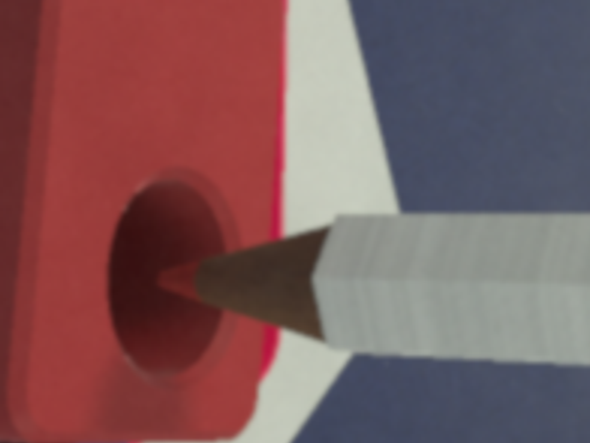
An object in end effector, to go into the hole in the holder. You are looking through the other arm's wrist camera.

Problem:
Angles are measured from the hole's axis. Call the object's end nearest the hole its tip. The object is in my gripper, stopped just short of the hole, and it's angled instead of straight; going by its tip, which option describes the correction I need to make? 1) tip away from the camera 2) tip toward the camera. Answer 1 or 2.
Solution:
1
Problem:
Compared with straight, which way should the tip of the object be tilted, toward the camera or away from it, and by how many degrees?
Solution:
Away from the camera, 3°
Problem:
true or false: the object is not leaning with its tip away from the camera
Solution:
true
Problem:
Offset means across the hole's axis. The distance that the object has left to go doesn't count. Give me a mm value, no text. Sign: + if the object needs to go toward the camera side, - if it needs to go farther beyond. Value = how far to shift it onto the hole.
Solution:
-2.2
